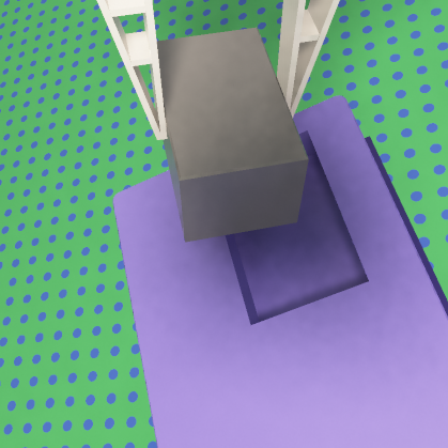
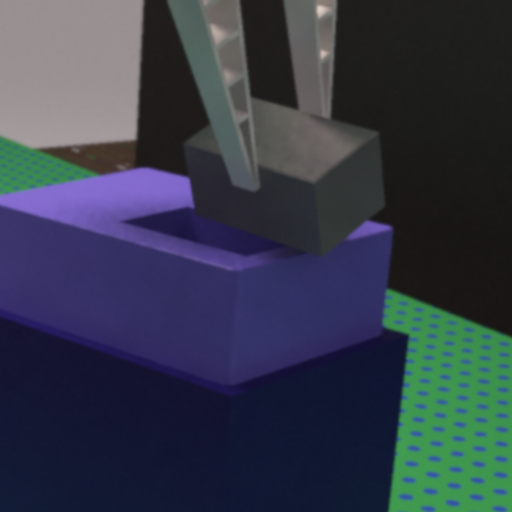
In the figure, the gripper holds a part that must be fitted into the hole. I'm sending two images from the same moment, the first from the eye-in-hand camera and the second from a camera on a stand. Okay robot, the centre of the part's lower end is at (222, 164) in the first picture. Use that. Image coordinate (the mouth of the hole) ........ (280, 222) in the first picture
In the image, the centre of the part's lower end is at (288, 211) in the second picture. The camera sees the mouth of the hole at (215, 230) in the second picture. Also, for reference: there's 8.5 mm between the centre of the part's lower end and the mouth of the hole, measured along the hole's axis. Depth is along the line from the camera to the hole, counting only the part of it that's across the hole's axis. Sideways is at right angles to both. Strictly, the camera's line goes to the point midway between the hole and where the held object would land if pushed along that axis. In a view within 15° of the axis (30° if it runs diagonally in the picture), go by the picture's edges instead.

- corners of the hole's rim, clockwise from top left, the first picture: (207, 173), (307, 130), (369, 281), (250, 325)
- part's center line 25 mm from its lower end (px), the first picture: (222, 98)
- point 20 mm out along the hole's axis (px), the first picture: (259, 188)
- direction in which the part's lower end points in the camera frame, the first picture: [0.00, 0.54, 0.84]
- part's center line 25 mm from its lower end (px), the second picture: (279, 140)
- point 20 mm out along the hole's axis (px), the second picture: (219, 166)
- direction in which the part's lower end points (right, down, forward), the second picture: [0.19, 0.76, 0.62]
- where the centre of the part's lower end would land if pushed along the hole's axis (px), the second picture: (286, 238)
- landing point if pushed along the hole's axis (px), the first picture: (232, 179)
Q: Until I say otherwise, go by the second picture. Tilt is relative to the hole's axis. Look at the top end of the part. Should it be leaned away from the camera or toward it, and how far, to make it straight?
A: Away from the camera, 19 degrees
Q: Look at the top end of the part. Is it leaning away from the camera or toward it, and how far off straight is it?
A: Toward the camera, 19 degrees
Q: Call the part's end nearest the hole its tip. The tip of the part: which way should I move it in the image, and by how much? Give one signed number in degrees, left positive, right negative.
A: 11°
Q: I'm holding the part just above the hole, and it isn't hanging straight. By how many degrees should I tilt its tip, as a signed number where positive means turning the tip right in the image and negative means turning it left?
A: -11°
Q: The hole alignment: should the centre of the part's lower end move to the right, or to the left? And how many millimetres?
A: left, 22 mm
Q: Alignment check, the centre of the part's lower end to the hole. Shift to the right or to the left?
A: left
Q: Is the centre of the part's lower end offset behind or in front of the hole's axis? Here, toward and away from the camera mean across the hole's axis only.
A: in front
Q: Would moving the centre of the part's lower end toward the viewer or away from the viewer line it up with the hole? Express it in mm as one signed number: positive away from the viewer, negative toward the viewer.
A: 5
